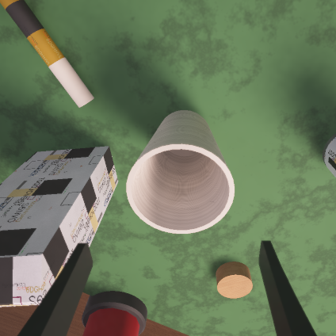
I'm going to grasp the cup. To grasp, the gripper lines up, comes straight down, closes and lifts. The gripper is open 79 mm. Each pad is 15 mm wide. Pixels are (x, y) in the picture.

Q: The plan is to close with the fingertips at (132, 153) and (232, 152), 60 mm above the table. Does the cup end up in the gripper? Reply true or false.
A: true
